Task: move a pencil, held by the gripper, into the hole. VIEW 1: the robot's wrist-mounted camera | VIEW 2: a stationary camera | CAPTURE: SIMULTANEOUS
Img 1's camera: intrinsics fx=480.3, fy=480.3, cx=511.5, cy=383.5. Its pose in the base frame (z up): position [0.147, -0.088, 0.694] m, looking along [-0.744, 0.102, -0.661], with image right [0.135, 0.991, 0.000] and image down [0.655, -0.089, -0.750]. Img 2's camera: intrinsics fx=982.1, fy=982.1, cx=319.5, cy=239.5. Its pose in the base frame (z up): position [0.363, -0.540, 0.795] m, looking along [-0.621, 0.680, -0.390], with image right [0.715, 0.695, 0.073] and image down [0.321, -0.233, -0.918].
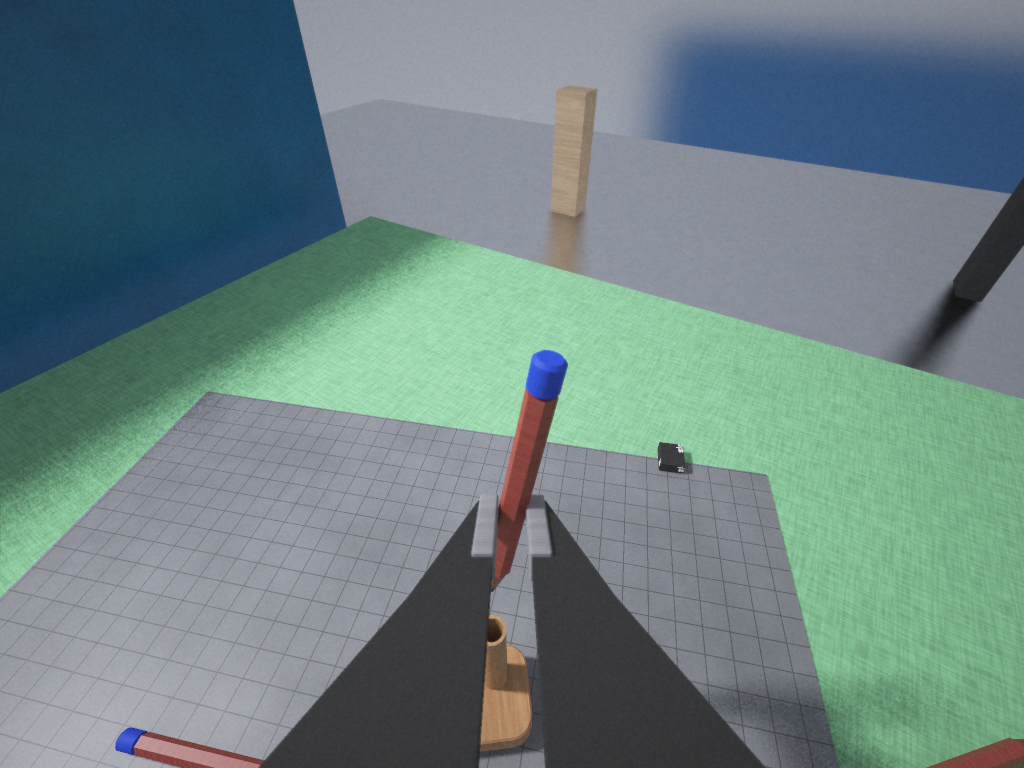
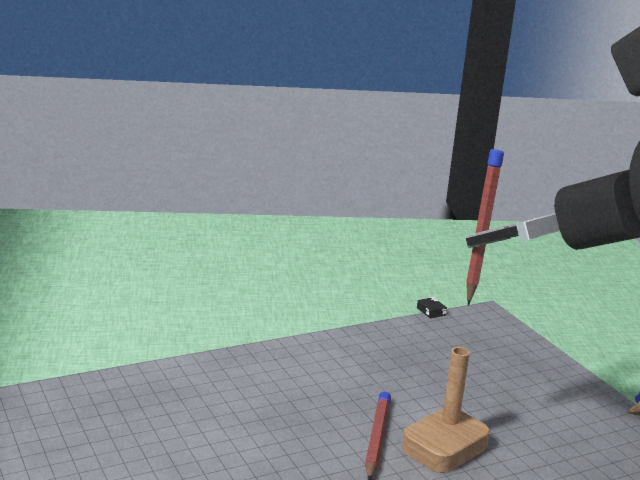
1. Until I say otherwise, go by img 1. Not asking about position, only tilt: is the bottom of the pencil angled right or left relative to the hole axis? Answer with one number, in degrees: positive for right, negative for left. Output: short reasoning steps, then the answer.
Bottom at [492, 591]
50 mm back along its center line: [516, 492]
If it were straight, that would be at [486, 504]
The difference has a component of 31.0 px right
At about 3.67 px/mm, that's 31.0 / 3.67 = 8.4 mm
Its top leans asin(8.4 / 50) = 10° that way, so its bottom points left
Answer: -10
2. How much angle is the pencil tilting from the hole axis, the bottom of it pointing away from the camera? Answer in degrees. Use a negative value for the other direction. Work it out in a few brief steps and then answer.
Bottom at [492, 591]
50 mm back along its center line: [516, 492]
If it were straight, that would be at [486, 504]
The difference has a component of 11.1 px away from the camera
At about 3.08 px/mm, that's 11.1 / 3.08 = 3.6 mm
Its top leans asin(3.6 / 50) = 4° that way, so its bottom points towards the camera
Answer: -4
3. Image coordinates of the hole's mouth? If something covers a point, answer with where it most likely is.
[491, 630]
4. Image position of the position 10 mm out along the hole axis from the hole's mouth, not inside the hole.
[490, 618]
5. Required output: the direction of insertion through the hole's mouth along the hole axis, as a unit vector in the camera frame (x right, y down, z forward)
[0.00, 0.75, 0.66]
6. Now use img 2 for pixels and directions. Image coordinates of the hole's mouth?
[460, 351]
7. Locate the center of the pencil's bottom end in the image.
[468, 305]
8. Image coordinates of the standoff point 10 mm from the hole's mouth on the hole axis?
[462, 337]
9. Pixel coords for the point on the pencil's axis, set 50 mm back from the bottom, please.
[483, 225]
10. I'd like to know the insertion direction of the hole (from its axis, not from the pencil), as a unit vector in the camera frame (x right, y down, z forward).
[-0.07, 0.92, 0.39]
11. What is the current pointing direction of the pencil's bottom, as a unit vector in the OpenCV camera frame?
[-0.14, 0.96, 0.23]
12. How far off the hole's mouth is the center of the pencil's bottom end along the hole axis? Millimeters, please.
31.2 mm
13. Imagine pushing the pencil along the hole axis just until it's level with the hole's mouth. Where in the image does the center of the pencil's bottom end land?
[461, 350]
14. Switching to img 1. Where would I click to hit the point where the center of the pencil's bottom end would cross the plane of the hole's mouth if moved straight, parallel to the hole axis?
[494, 629]
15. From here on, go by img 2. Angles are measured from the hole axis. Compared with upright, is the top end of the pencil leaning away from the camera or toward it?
away
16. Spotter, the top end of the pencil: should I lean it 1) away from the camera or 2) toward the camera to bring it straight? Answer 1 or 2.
2
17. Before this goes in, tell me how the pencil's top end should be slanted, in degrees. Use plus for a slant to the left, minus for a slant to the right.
+2°
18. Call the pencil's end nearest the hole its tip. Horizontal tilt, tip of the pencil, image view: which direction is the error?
Left
